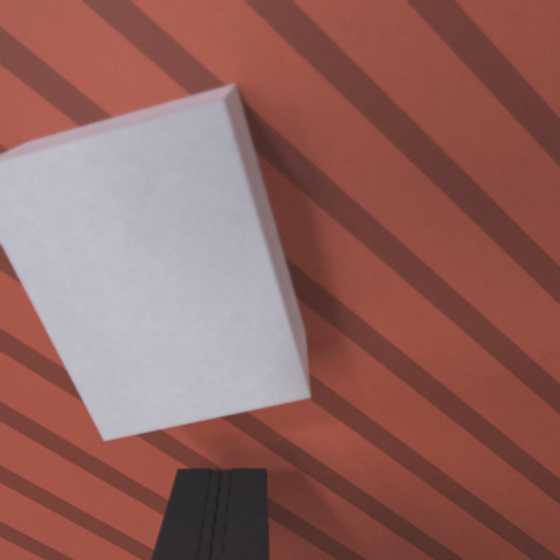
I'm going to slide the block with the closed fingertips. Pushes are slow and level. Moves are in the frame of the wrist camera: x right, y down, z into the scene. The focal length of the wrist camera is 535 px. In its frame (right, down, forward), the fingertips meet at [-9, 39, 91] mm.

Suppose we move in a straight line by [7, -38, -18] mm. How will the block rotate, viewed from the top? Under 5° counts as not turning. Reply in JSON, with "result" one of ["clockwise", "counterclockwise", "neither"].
{"result": "counterclockwise"}

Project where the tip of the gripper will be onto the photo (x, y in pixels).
[264, 288]

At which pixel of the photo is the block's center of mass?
[167, 267]

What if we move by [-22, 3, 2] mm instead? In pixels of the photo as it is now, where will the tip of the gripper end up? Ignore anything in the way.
[101, 520]
